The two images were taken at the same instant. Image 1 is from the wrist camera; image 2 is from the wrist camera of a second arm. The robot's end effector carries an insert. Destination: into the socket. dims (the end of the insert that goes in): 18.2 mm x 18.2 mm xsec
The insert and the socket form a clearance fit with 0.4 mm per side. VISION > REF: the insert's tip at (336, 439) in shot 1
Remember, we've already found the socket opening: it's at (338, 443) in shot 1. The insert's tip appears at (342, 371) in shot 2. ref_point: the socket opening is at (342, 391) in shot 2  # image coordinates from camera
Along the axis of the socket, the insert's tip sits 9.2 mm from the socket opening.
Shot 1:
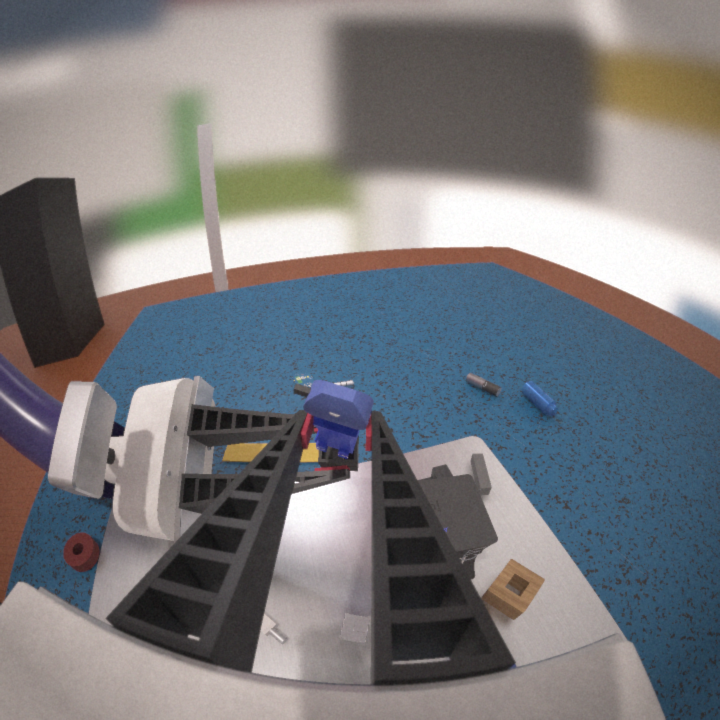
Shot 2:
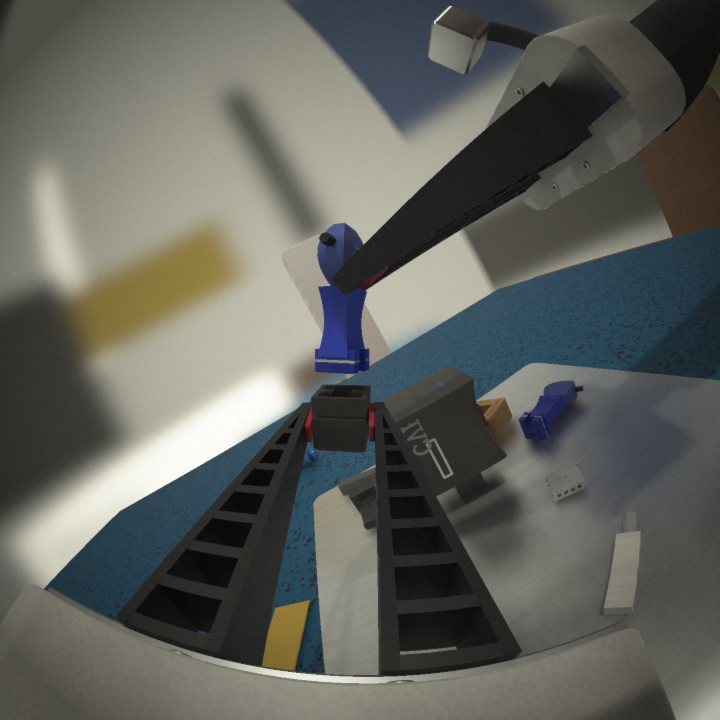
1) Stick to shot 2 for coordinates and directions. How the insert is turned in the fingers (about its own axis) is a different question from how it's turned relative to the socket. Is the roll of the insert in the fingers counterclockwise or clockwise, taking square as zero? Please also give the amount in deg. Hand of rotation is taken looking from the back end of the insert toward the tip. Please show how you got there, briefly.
Across its tip, its midline runs from (325, 370) to (361, 372)
Square in the fingers, that would run from (323, 370) to (362, 371)
So it's rolled about 15° clockwise
Final answer: Clockwise, 15°
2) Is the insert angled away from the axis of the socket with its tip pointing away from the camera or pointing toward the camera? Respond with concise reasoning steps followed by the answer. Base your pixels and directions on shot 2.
If it were straight, the insert would be seen about 78° from end-on
It's seen about 84° from end-on
Its back end leans 84 - 78 = 6° away from the camera, so its tip points toward the camera
Final answer: Toward
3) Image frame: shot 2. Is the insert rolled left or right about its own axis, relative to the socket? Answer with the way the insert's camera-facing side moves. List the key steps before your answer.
Across its tip, its midline runs from (325, 370) to (361, 372)
Matched to the socket, that would run from (323, 370) to (362, 371)
So it's rolled about 15° left
Final answer: Left
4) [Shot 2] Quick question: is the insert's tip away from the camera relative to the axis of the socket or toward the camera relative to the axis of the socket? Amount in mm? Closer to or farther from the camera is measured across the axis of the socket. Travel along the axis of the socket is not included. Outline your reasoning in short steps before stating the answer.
Shot 2: tip at (342, 371), socket at (342, 391)
Shot 1: tip at (336, 439), socket at (338, 443)
Let g be the gap along the axis, d the offset away from shot 2's camera, and s the offset to the right in shot 2
s ≈ 0.3 mm
In shot 2 it looks 8.9 mm out along the axis: 0.96 g + 0.26 d = 8.9
In shot 1 it looks -0.3 mm across the axis (right is positive): 0.99 d - 0.13 s = -0.3
Solving: g = 9.3 mm, d = -0.3 mm
Final answer: Toward, 0.3 mm
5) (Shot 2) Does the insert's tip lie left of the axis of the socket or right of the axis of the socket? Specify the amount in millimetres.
Right, 0.3 mm
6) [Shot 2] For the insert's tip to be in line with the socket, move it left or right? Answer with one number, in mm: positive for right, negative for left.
-0.3
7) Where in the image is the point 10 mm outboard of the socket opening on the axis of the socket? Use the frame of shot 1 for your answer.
(337, 438)
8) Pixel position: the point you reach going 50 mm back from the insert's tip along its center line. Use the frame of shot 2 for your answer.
(344, 258)
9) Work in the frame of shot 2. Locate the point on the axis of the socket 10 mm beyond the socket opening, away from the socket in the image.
(342, 369)
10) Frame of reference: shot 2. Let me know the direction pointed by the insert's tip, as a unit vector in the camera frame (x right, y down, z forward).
[-0.01, 1.00, 0.08]
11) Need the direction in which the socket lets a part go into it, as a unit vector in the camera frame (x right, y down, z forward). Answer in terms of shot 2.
[0.00, 0.99, 0.17]
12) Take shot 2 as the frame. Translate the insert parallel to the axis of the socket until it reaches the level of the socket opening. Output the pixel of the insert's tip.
(343, 391)
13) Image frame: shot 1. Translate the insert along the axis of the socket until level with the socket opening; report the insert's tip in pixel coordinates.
(338, 444)
